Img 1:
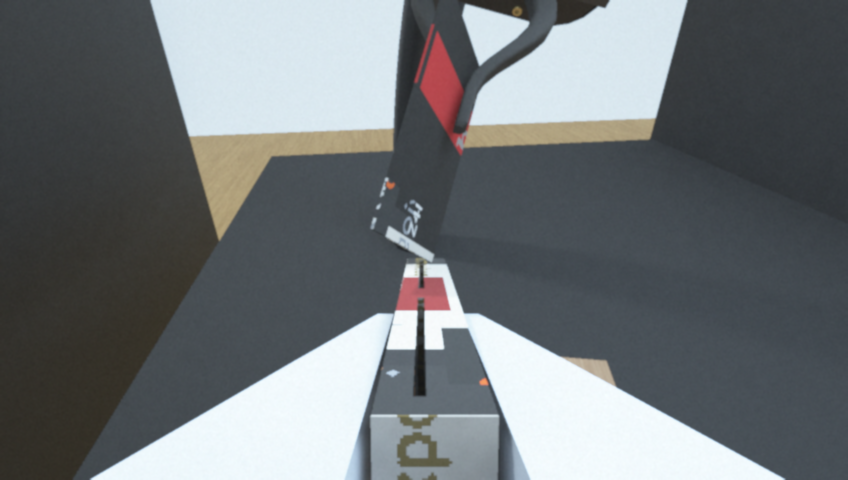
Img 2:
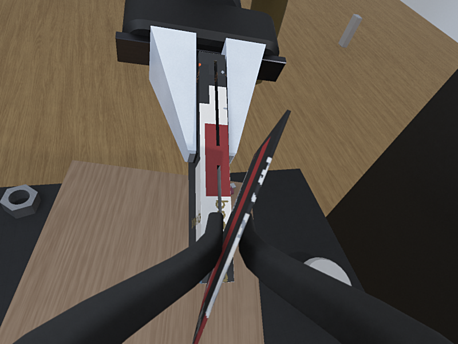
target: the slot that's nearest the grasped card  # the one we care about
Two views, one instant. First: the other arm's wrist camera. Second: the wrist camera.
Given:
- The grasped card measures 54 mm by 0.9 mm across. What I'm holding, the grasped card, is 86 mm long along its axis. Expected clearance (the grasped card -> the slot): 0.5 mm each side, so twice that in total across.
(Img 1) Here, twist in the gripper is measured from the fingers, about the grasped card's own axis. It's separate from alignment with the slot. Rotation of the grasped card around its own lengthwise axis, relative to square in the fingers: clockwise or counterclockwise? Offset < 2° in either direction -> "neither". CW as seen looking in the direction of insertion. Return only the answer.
Clockwise
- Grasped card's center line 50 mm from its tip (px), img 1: [443, 119]

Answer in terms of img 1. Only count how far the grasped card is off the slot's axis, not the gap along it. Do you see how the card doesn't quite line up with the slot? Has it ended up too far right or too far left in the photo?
It's ended up too far left.

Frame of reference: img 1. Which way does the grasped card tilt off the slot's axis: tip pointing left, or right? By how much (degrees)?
Left, 16°

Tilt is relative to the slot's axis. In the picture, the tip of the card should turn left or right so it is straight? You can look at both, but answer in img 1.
right
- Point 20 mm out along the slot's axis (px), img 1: [421, 216]
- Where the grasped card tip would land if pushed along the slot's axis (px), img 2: [230, 208]

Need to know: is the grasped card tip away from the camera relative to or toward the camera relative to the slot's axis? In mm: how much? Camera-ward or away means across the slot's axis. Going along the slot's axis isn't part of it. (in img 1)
Toward, 4 mm

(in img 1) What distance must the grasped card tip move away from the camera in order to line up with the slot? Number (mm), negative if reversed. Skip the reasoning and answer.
4
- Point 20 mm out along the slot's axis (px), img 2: [230, 209]
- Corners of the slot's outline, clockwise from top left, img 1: [419, 260], [423, 260], [424, 288], [418, 288]
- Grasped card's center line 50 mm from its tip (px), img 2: [237, 214]

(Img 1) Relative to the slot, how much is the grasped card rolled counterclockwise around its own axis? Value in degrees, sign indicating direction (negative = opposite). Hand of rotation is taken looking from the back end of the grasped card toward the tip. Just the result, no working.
-22

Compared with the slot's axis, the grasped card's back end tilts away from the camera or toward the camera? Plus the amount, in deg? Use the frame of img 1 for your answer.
Away, 14°

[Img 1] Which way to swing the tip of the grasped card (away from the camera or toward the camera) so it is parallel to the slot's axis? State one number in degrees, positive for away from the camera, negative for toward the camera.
14
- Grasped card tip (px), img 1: [406, 248]
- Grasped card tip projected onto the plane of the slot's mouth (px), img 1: [406, 273]
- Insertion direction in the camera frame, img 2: [-0.26, 0.28, 0.92]
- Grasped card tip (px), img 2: [234, 205]
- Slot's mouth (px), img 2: [220, 216]
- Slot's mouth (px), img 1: [421, 271]

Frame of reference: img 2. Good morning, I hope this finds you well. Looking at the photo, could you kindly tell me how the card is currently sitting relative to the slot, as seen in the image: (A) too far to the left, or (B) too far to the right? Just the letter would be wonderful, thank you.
B

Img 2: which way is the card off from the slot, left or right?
right

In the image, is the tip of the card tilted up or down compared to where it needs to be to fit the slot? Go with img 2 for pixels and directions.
up

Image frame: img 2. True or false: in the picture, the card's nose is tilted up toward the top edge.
True

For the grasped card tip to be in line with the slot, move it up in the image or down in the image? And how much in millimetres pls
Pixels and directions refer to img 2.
Down, 4 mm

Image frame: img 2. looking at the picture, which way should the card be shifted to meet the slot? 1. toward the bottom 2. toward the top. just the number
1
